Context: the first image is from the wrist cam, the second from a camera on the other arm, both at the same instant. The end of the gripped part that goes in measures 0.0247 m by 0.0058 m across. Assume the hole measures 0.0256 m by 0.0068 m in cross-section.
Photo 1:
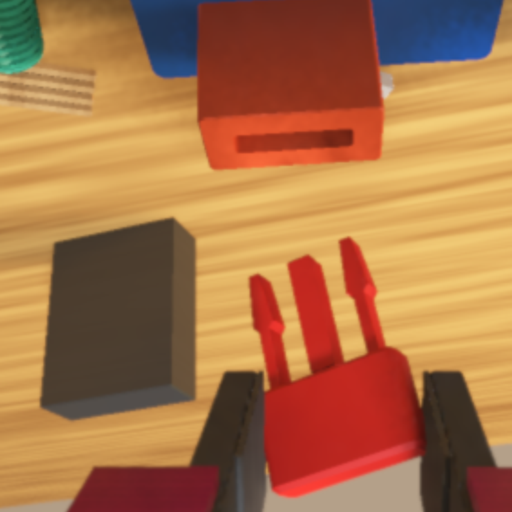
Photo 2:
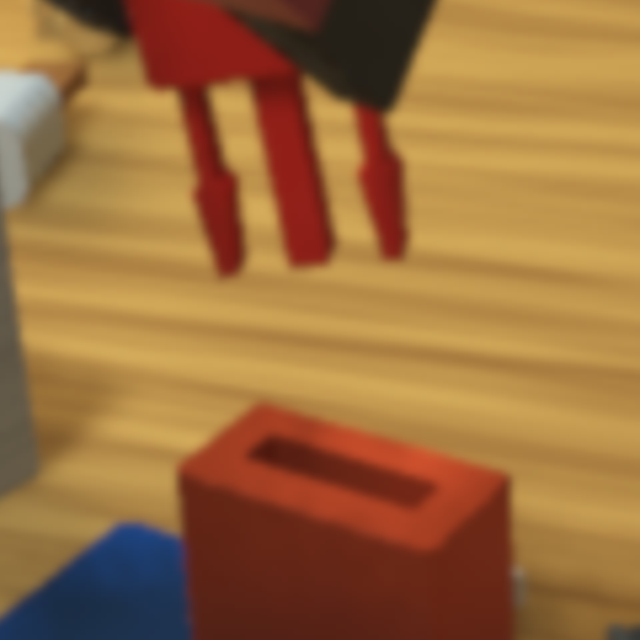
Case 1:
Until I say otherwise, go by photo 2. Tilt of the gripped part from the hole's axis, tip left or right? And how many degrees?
Right, 8 degrees
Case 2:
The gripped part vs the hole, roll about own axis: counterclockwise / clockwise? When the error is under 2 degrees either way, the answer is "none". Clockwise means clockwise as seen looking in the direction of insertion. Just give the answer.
Counterclockwise
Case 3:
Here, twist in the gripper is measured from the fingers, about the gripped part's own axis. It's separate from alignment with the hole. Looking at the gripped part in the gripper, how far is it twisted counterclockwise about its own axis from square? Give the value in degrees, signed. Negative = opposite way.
23
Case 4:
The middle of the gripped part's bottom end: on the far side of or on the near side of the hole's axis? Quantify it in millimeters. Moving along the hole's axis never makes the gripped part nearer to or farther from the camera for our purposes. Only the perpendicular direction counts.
Near side, 1.3 mm
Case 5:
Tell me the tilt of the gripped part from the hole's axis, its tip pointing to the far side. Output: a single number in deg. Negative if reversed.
-4
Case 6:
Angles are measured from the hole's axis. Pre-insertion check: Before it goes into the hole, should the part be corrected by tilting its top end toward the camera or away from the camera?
Its top end should be tilted 4° toward the camera.
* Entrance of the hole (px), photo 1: (293, 141)
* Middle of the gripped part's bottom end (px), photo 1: (303, 262)
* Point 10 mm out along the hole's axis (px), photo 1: (296, 180)
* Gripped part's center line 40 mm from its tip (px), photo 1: (349, 460)
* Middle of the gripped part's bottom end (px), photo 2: (314, 259)
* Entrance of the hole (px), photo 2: (340, 470)
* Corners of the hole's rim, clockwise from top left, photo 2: (240, 457), (271, 432), (444, 484), (415, 511)
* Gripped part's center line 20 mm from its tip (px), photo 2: (280, 99)
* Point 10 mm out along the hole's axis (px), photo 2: (336, 400)
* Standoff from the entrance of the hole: 30.0 mm
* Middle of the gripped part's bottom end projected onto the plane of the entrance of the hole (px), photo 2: (328, 476)
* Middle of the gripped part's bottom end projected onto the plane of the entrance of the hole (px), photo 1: (295, 136)
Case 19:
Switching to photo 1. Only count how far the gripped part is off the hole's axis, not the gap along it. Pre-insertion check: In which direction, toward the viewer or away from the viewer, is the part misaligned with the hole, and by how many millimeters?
Toward the viewer, 1.9 mm
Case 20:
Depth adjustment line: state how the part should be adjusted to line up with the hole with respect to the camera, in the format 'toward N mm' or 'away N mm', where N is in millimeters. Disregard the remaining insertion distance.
away 1.9 mm
